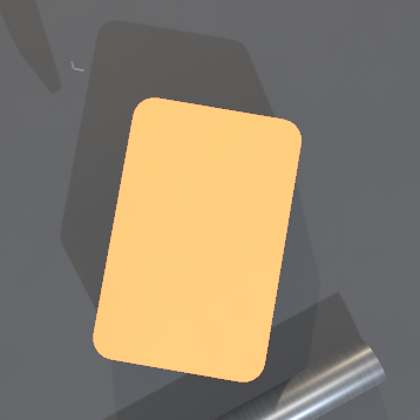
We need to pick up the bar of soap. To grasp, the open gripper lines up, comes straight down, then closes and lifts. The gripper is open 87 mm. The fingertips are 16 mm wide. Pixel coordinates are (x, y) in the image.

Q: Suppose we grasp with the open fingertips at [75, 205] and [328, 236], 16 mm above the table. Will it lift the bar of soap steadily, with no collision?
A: Yes
